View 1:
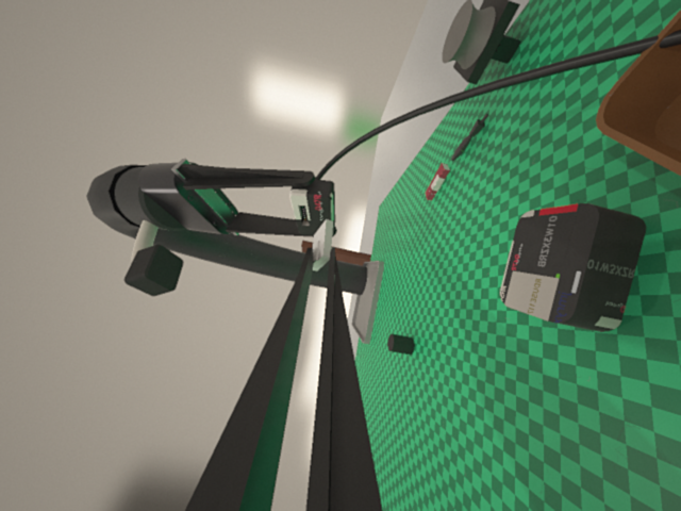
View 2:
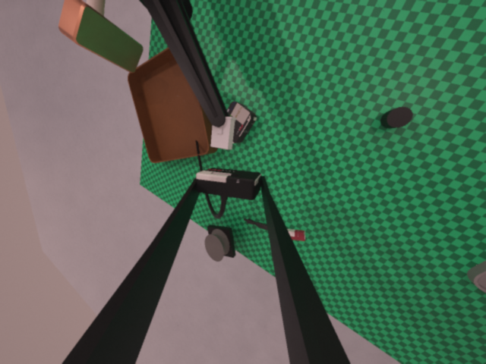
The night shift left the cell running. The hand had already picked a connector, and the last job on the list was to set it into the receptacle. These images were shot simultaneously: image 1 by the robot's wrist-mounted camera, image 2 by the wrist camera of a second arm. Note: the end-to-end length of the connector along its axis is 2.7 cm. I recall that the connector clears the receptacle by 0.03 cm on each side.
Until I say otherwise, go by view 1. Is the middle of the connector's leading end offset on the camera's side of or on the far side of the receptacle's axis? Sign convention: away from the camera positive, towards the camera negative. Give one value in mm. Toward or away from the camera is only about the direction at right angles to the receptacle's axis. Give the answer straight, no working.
-15.1

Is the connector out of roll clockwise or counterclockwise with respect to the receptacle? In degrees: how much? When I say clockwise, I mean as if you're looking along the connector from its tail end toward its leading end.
Clockwise, 26°

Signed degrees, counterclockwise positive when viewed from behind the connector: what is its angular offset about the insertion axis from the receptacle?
-26

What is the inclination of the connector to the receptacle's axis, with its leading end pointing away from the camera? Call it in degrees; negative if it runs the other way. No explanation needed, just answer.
-3

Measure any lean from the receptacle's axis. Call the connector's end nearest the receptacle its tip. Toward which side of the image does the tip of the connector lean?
Left

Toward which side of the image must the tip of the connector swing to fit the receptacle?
Right

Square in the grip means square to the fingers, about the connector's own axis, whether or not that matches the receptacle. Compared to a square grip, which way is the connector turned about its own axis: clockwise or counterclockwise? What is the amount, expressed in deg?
Clockwise, 26°
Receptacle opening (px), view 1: (303, 216)
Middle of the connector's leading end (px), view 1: (323, 228)
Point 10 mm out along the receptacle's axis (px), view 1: (301, 226)
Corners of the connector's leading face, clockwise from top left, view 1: (326, 219), (333, 221), (320, 237), (314, 235)
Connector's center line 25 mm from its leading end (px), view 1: (320, 261)
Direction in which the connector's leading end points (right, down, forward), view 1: [0.04, -0.89, 0.45]
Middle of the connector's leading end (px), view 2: (220, 148)
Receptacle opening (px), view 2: (224, 174)
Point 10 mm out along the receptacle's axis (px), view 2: (225, 161)
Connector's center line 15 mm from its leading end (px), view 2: (222, 131)
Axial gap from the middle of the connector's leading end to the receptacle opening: 19.2 mm
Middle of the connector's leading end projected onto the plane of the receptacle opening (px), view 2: (220, 169)
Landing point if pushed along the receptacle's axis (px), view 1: (326, 207)
